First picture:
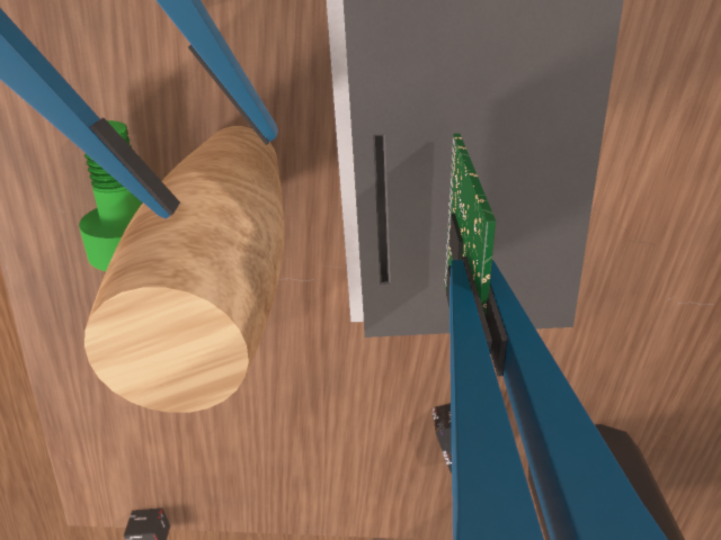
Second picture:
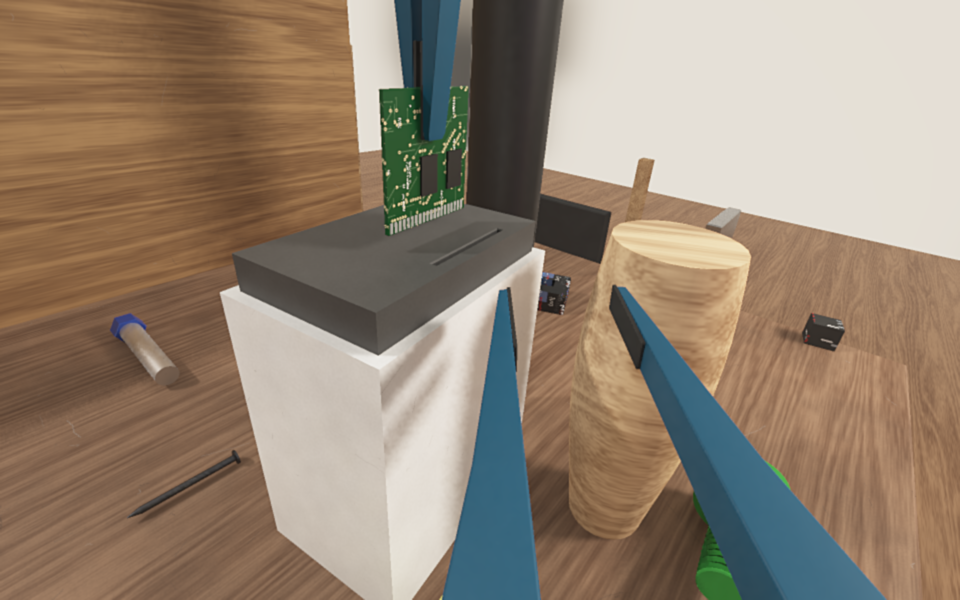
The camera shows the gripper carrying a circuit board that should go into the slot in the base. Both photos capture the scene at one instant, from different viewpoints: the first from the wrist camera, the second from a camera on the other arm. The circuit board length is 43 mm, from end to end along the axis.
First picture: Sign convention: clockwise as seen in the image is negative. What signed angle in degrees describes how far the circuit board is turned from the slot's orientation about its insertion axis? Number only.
-1.9
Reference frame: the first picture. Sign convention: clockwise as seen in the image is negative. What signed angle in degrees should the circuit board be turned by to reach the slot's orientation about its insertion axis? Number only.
1.9
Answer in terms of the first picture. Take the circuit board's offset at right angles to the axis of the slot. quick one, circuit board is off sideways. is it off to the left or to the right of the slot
to the right
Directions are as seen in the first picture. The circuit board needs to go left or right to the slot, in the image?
Left
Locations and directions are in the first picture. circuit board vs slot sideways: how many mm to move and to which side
17.0 mm, left
